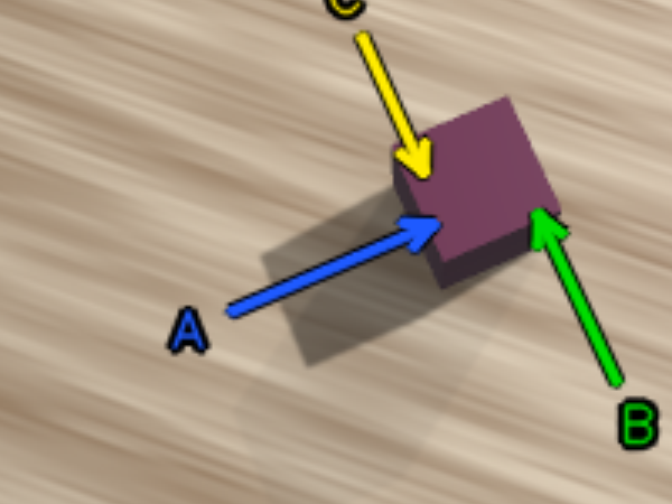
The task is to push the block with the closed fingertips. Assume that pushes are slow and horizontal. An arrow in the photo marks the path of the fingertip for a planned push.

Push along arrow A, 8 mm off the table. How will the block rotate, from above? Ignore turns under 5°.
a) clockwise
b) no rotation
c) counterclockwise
b

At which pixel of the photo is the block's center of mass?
(472, 196)

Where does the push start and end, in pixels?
From (232, 311) to (433, 224)
